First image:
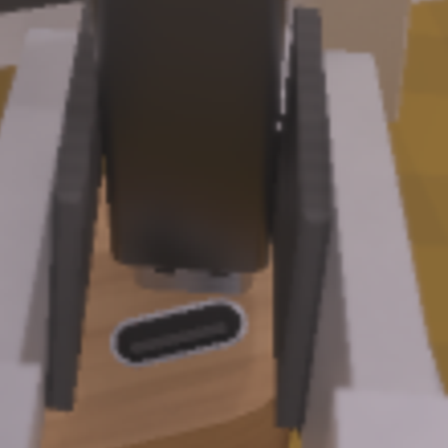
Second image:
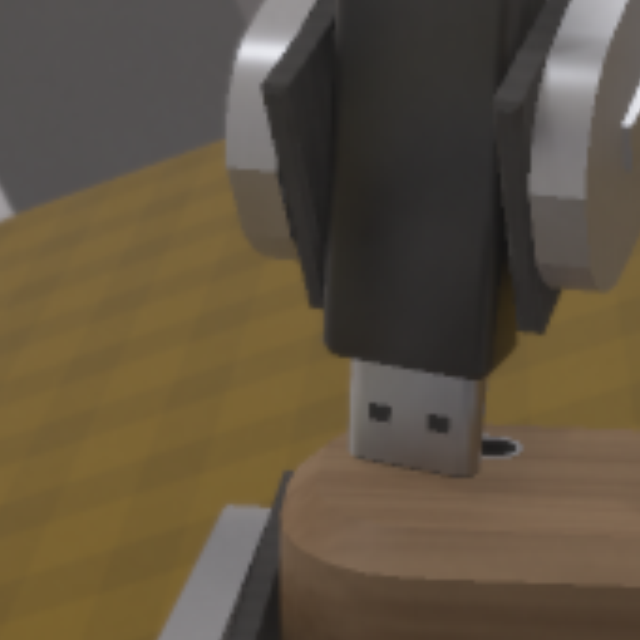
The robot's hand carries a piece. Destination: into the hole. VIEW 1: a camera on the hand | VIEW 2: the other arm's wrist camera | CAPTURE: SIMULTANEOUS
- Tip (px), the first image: (193, 277)
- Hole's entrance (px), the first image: (178, 332)
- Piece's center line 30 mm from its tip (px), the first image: (191, 26)
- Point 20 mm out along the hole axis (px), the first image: (184, 181)
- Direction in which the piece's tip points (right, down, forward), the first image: [0.02, 0.60, 0.80]
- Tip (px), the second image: (413, 463)
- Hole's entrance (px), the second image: (446, 445)
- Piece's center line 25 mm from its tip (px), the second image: (439, 38)
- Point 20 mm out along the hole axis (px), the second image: (460, 123)
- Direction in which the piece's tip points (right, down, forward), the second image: [-0.07, 0.92, 0.38]
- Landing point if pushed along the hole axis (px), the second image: (413, 466)
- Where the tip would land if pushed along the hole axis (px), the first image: (193, 279)
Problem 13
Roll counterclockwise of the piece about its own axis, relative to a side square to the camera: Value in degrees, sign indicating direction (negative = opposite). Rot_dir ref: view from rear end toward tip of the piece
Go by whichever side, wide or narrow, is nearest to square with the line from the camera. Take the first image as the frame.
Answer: -4
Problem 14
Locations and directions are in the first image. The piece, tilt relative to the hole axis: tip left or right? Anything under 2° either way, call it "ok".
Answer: ok
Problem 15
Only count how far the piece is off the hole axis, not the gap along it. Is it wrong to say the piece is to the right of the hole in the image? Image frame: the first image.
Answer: No
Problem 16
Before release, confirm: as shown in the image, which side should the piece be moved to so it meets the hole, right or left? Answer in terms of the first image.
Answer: Left
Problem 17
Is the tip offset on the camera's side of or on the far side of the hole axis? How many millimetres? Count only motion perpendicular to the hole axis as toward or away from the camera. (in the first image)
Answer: Far side, 4.0 mm
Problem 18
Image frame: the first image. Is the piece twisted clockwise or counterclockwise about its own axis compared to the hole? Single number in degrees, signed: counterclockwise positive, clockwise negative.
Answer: -19
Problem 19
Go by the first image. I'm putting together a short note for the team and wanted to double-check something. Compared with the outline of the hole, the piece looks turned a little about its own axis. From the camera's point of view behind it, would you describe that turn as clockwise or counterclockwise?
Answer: Clockwise
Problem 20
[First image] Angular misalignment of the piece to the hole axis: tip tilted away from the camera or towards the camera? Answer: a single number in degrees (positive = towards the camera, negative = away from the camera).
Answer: 0
